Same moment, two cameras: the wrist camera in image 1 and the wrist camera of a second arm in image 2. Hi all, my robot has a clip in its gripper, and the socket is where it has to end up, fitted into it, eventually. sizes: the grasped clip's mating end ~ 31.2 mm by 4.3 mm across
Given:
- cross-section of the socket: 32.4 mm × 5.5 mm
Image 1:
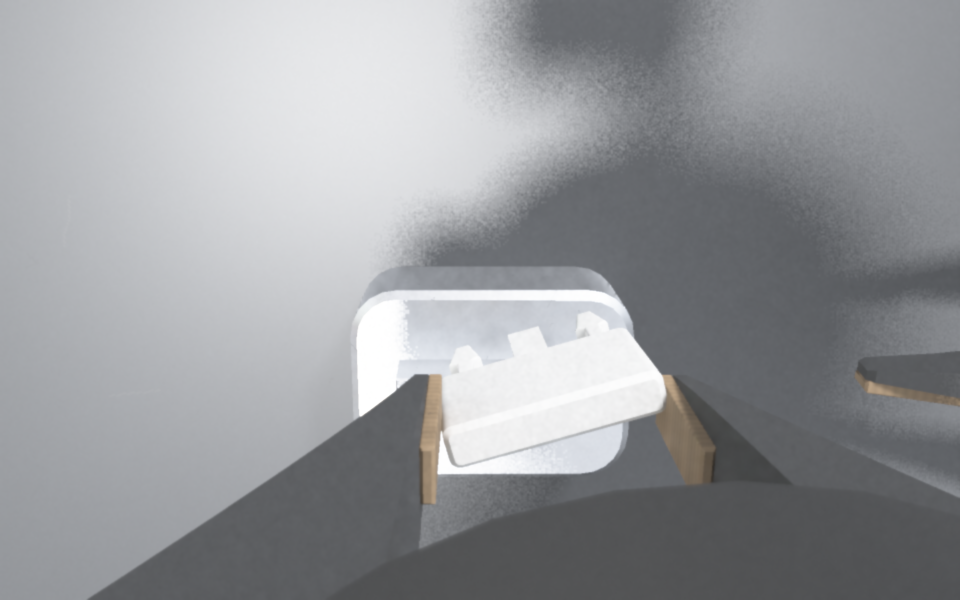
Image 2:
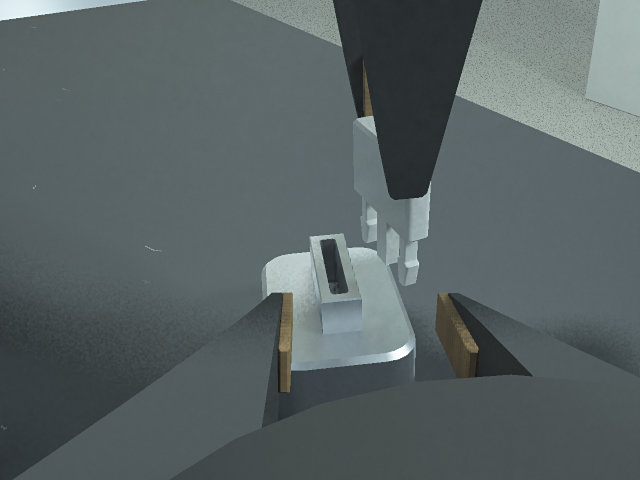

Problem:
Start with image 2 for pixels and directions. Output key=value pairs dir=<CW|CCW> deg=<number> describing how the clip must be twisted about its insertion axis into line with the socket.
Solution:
dir=CW deg=15.7
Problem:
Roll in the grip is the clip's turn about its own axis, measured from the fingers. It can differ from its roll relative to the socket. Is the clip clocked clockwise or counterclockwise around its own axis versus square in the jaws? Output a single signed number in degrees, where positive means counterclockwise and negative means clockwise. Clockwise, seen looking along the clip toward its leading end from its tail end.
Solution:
15.7
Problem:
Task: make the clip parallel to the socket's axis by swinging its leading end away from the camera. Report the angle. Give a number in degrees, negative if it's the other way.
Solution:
-2.5
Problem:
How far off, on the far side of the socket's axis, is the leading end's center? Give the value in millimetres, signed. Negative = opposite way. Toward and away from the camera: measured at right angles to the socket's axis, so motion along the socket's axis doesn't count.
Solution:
-4.6
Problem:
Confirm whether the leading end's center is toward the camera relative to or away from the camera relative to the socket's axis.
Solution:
toward
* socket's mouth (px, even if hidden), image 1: [488, 405]
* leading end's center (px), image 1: [525, 339]
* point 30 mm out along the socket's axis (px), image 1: [494, 474]
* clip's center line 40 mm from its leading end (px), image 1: [556, 422]
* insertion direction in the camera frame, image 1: [-0.02, -0.28, 0.96]
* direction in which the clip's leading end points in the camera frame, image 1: [-0.07, -0.27, 0.96]
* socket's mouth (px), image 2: [333, 264]
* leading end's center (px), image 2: [387, 259]
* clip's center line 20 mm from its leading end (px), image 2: [388, 202]
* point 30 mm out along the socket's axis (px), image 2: [328, 178]
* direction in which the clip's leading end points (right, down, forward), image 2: [0.05, 0.84, 0.54]
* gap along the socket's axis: 4.4 mm
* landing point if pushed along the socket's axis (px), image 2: [387, 271]
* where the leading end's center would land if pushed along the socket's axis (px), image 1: [523, 332]
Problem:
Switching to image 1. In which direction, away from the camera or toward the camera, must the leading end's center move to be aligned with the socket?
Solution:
away
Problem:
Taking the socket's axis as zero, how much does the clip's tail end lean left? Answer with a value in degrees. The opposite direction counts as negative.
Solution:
-2.6
